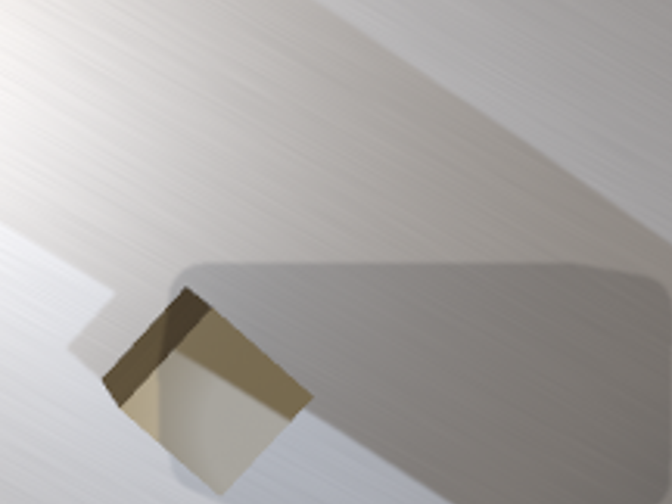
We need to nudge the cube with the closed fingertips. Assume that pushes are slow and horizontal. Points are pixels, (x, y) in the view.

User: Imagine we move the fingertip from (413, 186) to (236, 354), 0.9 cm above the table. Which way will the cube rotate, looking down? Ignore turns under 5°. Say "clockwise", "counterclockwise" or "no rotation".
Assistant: no rotation
